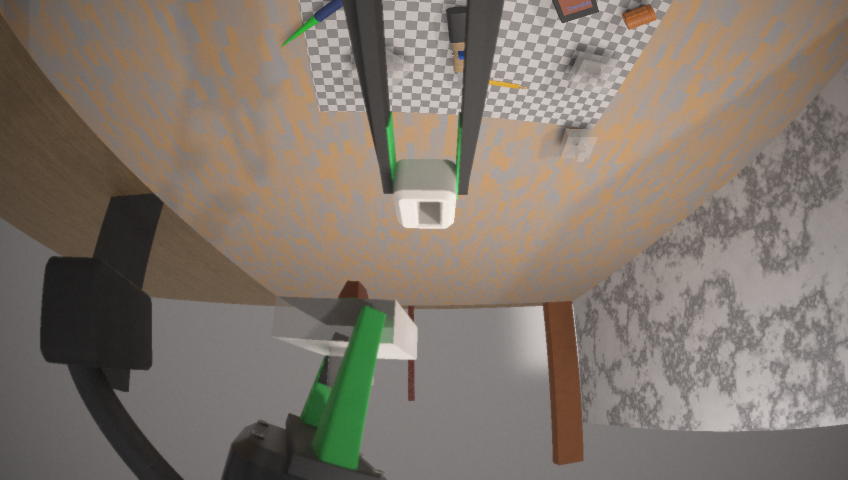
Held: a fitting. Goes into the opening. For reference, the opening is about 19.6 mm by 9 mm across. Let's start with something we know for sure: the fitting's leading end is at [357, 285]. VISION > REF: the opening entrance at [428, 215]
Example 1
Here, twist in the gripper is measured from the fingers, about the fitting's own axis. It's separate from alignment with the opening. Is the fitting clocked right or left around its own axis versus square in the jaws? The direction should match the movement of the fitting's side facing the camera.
left
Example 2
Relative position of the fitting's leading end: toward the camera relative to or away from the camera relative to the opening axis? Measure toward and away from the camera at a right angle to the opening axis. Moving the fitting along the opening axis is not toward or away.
away
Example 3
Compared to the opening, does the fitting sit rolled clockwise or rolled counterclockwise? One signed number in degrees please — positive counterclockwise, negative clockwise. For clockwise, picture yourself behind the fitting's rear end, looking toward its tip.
+6
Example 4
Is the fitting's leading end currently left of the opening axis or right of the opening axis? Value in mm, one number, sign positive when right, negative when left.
-26.4
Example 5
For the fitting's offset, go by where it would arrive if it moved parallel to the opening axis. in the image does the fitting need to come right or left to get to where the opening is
right
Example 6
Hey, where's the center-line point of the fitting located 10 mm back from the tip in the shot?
[354, 309]
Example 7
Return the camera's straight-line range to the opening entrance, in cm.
14.5 cm
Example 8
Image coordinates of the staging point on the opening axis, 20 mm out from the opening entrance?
[427, 263]
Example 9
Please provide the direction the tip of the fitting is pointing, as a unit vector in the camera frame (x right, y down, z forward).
[0.02, -0.91, 0.42]
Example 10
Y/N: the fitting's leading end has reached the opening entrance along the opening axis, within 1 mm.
no
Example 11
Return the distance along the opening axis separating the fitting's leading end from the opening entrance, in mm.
25.6
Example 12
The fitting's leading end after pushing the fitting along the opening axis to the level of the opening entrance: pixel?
[363, 227]
